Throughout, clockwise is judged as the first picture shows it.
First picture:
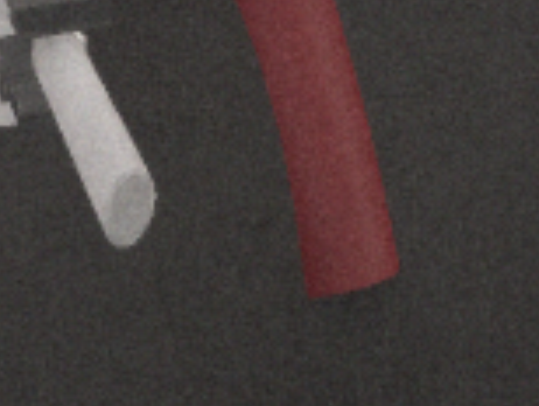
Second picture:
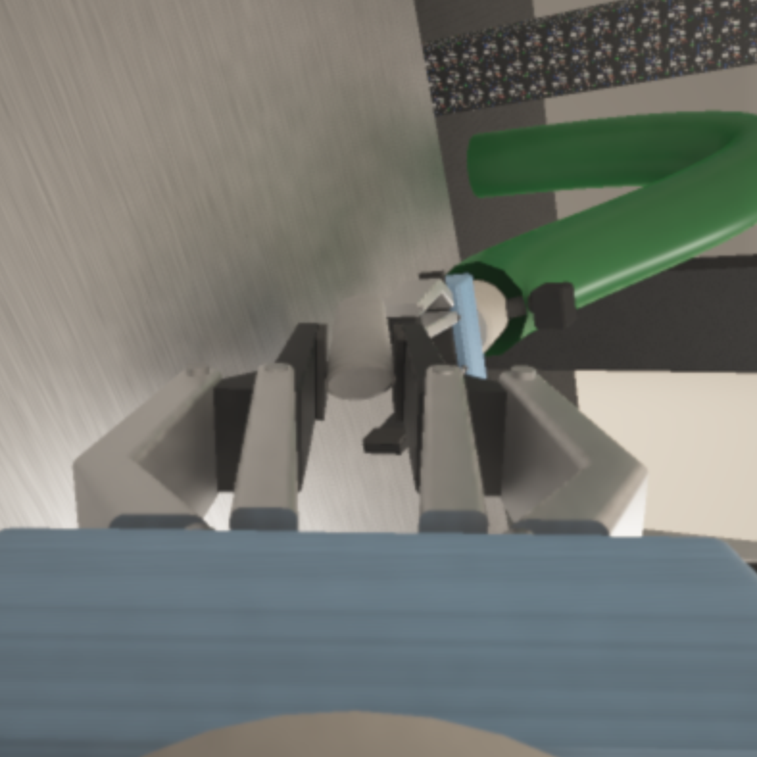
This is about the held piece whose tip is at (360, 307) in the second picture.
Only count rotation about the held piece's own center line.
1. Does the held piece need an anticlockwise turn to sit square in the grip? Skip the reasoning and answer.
Yes
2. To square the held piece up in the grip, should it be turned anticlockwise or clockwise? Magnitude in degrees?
8° anticlockwise
